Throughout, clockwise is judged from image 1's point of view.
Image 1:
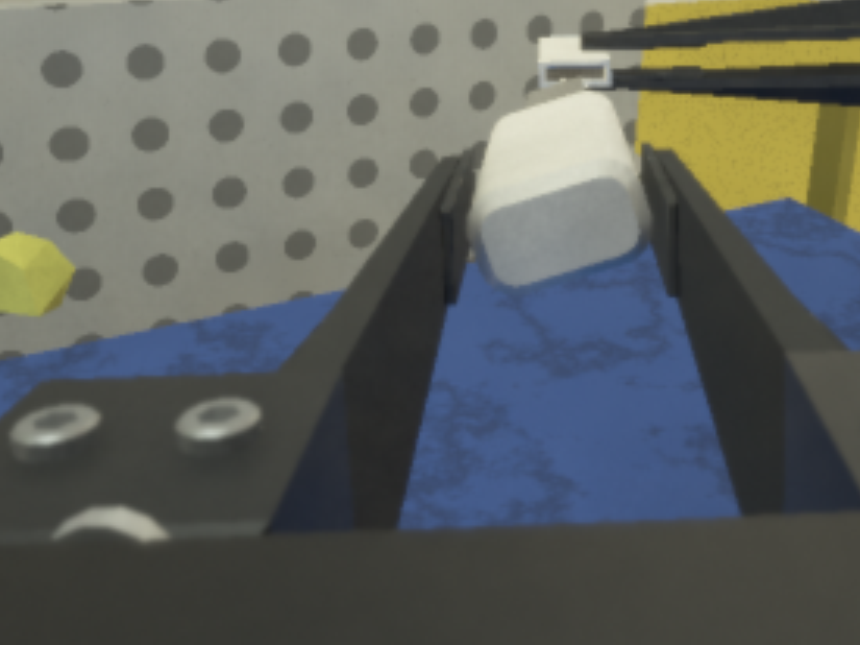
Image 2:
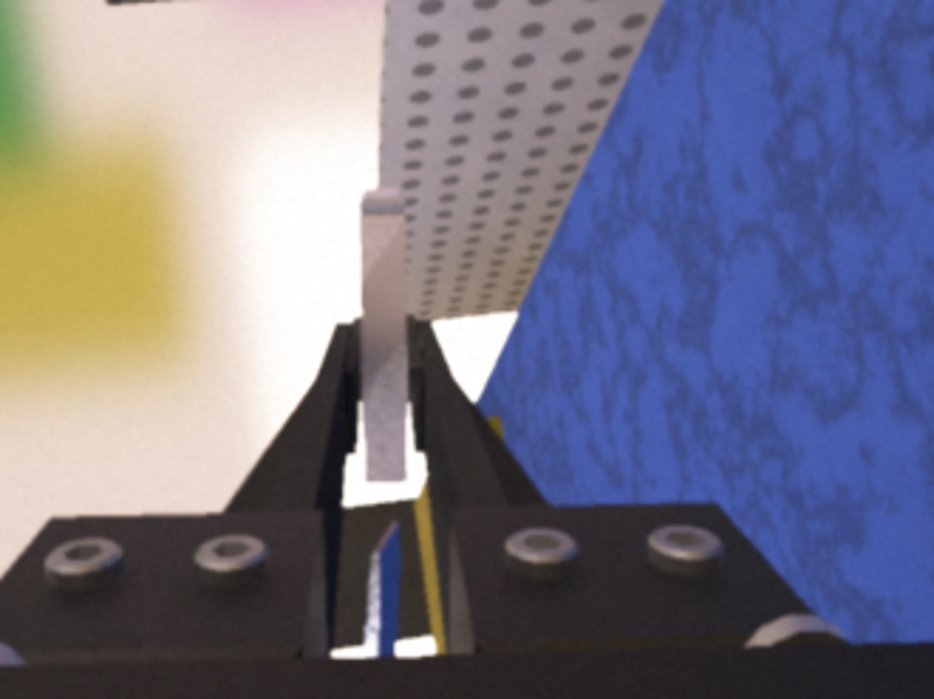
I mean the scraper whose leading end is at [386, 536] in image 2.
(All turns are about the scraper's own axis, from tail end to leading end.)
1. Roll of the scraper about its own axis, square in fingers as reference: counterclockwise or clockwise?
Counterclockwise

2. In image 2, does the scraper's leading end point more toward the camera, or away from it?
Toward
